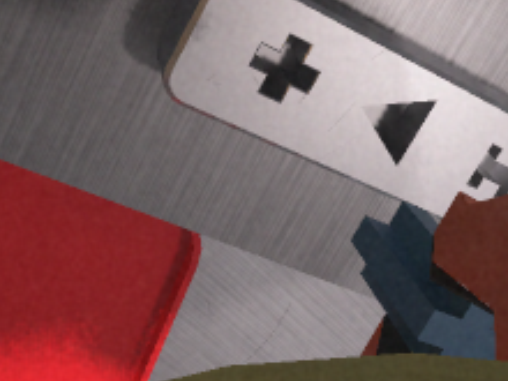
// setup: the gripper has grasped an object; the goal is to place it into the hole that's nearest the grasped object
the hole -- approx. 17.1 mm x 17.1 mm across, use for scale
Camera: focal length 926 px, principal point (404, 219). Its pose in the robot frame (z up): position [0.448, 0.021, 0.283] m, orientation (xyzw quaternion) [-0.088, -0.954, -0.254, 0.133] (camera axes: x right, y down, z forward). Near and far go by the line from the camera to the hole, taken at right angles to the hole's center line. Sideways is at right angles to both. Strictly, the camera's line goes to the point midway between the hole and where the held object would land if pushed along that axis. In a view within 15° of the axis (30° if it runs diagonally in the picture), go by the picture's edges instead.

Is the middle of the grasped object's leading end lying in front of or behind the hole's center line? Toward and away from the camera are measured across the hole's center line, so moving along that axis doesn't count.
Behind
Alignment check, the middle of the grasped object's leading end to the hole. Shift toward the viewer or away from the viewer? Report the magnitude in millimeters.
8 mm toward
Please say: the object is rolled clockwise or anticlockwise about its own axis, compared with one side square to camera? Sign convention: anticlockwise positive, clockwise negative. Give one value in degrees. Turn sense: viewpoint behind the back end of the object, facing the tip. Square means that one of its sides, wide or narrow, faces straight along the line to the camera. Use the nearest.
26
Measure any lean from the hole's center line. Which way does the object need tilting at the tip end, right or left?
Right
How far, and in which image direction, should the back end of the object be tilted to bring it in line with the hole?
4° to the left
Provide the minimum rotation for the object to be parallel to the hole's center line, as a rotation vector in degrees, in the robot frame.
[-1, 3, 0]
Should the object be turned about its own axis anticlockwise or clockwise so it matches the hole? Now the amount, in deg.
0°
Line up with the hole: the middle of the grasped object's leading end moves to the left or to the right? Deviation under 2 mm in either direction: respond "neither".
neither
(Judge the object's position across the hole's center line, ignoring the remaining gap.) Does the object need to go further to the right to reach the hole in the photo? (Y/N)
N
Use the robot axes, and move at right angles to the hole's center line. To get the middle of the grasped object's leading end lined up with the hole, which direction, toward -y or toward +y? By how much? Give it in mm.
7 mm -y
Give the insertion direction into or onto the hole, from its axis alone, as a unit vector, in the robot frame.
[0.00, 0.00, -1.00]
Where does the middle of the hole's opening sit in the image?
(285, 68)
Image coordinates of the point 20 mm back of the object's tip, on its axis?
(433, 294)
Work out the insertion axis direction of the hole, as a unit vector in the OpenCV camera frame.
[-0.30, -0.46, 0.84]
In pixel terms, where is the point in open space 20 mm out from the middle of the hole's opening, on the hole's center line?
(300, 95)
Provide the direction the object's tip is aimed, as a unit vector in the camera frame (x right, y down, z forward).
[-0.35, -0.43, 0.83]
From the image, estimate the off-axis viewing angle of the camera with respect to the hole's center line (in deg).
22
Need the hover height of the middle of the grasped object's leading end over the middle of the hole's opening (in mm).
82
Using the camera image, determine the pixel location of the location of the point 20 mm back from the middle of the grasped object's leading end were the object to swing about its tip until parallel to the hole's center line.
(426, 298)
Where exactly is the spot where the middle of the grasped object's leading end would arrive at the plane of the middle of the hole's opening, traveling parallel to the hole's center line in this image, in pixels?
(303, 92)
